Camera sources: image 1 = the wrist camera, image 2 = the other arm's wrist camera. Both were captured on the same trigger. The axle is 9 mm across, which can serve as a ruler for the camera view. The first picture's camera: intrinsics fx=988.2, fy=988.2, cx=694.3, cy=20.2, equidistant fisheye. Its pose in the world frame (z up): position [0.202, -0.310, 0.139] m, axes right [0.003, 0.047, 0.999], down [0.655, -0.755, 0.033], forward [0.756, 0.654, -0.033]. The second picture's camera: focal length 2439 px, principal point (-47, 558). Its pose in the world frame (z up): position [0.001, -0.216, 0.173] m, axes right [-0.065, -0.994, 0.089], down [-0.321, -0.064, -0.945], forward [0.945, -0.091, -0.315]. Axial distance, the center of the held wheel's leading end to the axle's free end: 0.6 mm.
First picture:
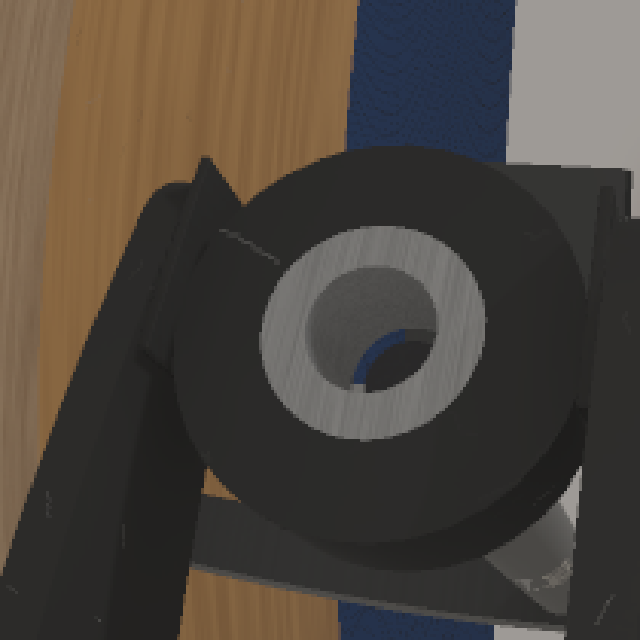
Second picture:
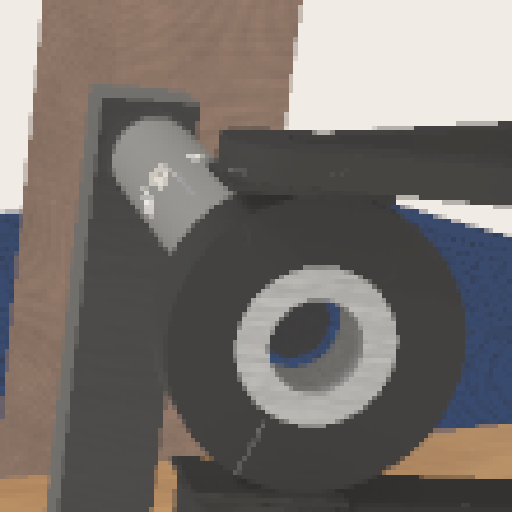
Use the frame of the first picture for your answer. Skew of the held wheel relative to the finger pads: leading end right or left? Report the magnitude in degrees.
0°
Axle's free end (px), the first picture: (410, 386)
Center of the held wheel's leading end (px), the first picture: (409, 383)
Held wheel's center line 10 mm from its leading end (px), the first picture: (379, 341)
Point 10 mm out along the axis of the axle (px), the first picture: (380, 344)
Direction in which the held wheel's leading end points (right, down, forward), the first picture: [0.00, 0.66, 0.76]
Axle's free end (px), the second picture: (293, 321)
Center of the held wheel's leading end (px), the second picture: (294, 321)
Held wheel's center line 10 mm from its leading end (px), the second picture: (311, 341)
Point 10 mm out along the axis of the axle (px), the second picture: (310, 341)
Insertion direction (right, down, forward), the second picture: [-0.07, -0.32, 0.94]
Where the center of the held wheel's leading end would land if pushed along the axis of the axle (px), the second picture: (293, 320)
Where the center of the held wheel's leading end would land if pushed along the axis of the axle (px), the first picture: (411, 386)
